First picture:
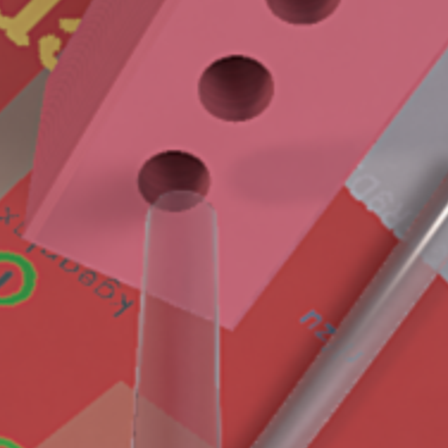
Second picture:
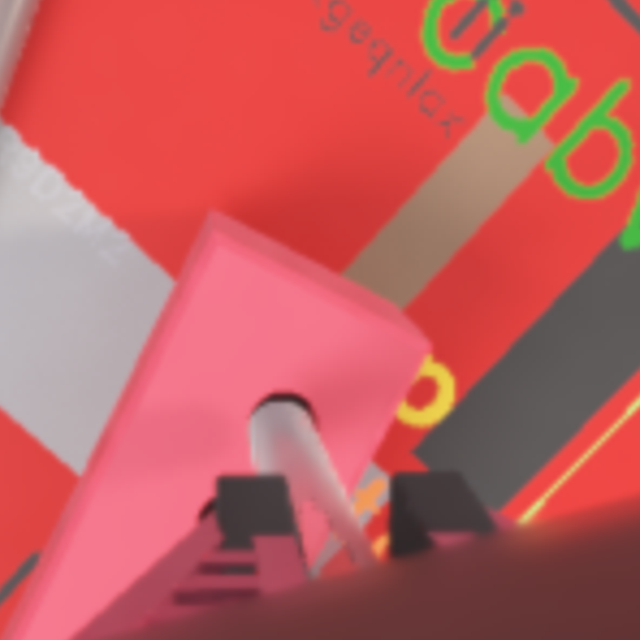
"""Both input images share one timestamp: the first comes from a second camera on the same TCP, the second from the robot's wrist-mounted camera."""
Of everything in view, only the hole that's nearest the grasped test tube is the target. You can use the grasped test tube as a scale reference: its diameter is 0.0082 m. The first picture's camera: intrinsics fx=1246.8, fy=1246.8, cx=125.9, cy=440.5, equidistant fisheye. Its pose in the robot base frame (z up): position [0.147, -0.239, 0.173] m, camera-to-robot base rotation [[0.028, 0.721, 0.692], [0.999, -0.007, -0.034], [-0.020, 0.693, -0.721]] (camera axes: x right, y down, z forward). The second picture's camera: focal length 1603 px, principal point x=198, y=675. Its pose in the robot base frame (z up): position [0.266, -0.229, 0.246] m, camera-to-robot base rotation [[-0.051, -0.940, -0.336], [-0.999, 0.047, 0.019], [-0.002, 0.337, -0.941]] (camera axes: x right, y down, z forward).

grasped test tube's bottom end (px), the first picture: x=181, y=216
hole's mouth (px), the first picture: x=174, y=181
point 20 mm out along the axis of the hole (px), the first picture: x=176, y=279
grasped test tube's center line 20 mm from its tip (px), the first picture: x=179, y=323
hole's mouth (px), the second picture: x=283, y=425
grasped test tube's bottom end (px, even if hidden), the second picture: x=279, y=433
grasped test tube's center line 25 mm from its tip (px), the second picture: x=296, y=478
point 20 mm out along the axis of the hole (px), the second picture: x=291, y=458
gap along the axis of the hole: 7.1 mm
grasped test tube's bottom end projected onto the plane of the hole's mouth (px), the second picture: x=276, y=422
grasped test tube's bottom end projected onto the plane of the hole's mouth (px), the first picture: x=180, y=184
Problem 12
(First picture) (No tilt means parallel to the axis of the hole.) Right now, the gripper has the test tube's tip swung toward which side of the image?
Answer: Right
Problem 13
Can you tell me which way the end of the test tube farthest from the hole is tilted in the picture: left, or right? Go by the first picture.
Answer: Left
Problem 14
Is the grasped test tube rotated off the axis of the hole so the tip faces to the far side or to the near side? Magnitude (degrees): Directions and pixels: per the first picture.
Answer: 0°
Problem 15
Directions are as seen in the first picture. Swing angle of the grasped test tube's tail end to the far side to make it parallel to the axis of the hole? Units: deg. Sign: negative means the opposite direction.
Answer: 0
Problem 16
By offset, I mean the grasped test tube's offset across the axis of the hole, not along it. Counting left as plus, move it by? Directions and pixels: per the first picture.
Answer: 0.8 mm
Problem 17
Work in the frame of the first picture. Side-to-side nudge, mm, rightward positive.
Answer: -0.8 mm
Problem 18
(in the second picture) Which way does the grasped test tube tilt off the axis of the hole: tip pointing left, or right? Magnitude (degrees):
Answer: 2° left
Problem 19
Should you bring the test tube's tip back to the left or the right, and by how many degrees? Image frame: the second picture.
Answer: The right, 2°
